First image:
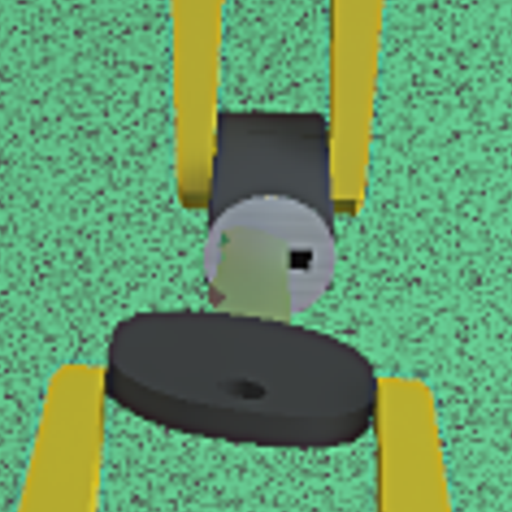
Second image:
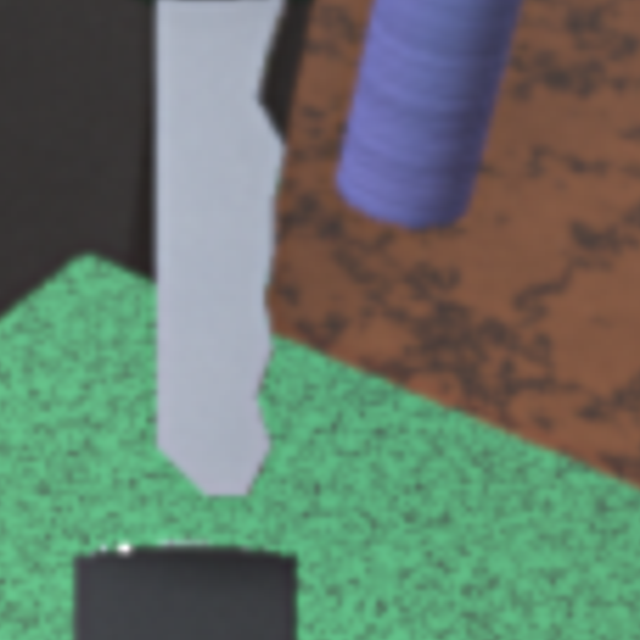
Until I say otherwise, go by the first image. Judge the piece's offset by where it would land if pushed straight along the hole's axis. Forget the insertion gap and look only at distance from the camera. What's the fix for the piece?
Move it away from the camera.

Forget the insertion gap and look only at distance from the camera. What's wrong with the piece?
Too close to the camera.

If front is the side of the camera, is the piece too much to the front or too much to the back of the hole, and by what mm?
Too much to the front, 4.0 mm.

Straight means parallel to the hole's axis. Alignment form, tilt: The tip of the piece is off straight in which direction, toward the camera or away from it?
The tip is off straight by 5° away from the camera.

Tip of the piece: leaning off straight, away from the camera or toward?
Away

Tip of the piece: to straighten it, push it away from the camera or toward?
Toward

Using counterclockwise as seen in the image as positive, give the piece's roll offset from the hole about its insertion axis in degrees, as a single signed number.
-7

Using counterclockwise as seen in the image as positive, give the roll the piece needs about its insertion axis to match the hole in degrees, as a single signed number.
7

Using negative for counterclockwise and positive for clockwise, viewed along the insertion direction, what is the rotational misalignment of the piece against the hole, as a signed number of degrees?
+7°

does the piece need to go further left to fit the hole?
no

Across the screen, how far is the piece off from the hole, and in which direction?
2.5 mm to the left

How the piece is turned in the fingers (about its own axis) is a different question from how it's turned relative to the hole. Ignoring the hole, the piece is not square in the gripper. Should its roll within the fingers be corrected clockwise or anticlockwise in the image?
Anticlockwise
